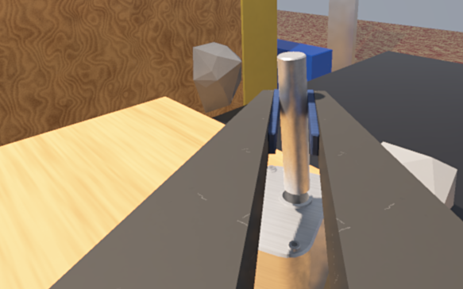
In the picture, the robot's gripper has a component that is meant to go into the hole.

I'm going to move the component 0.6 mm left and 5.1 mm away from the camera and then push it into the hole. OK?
Not yet. Tilt the component's upper end 3 degrees right, pivoting on its tip. Then make that move, and push it straight in.
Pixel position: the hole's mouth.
[295, 195]
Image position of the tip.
[297, 187]
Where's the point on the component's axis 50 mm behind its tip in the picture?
[292, 71]
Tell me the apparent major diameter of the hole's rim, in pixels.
27 px
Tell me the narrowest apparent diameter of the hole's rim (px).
16 px
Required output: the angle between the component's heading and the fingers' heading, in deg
91 degrees
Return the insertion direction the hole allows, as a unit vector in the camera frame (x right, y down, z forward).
[0.03, 0.95, 0.31]
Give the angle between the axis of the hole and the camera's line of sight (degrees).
54 degrees
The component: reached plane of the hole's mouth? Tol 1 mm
No
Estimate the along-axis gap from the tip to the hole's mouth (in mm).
7.4 mm
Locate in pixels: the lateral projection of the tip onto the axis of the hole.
[295, 180]
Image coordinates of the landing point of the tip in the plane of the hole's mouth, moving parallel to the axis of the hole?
[296, 203]
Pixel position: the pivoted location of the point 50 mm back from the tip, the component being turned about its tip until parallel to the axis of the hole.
[299, 71]
